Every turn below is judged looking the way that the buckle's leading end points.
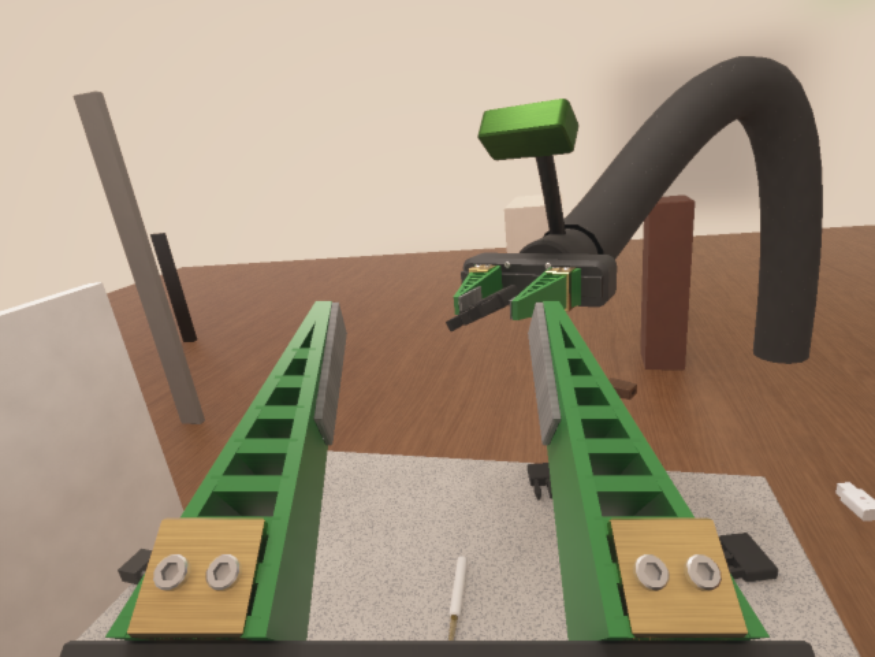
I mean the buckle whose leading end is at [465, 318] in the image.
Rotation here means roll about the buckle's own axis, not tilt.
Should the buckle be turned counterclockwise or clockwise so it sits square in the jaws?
Counterclockwise
